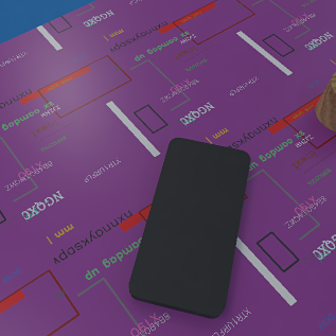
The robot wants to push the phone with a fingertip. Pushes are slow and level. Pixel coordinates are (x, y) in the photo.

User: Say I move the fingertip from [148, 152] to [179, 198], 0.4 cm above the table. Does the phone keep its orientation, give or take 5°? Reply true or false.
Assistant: false
